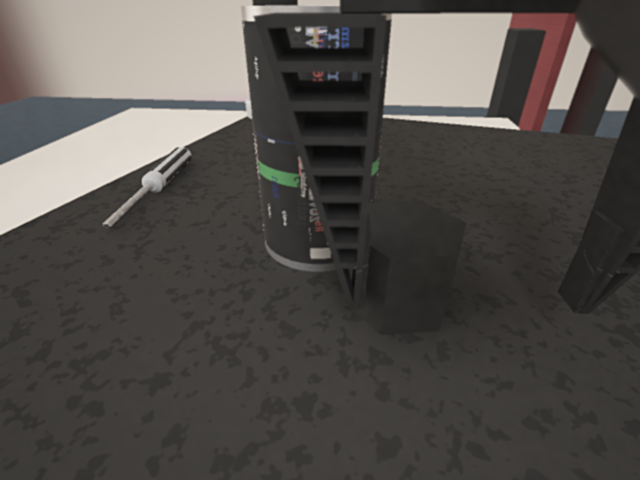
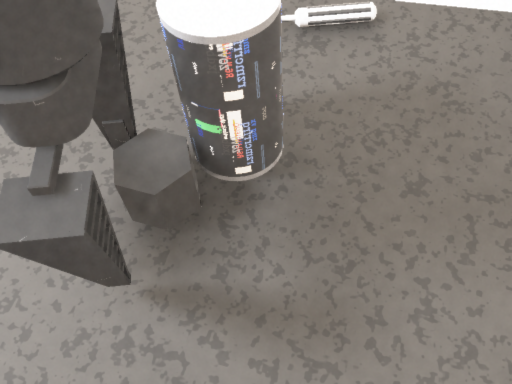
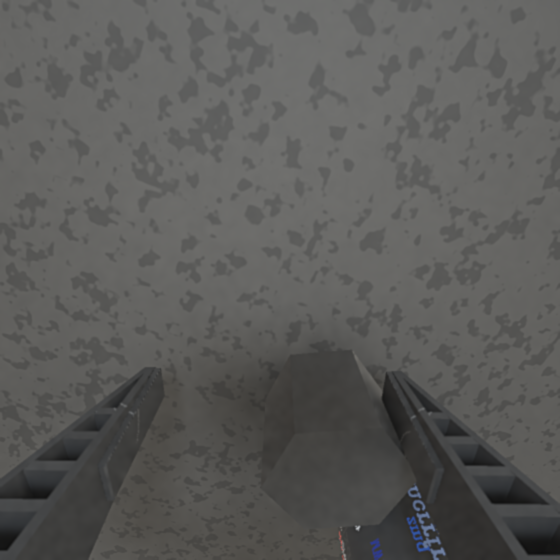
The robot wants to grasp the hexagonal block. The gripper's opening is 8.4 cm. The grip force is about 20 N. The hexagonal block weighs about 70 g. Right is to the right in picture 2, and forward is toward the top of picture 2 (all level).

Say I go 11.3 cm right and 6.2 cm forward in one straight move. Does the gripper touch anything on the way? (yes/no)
yes
